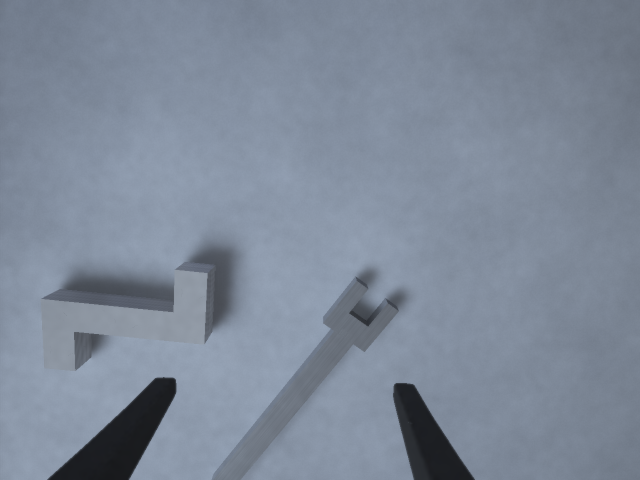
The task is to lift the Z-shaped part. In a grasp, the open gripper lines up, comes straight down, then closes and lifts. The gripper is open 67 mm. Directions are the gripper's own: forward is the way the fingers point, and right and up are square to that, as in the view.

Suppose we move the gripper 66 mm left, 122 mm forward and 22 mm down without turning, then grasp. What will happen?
A finger hits the Z-shaped part on the way in.

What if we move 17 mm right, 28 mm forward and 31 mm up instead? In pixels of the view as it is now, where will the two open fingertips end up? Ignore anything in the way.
(247, 265) and (433, 269)

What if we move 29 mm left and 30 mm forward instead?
(128, 338) and (302, 342)

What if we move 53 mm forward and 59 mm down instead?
(224, 432) and (365, 436)
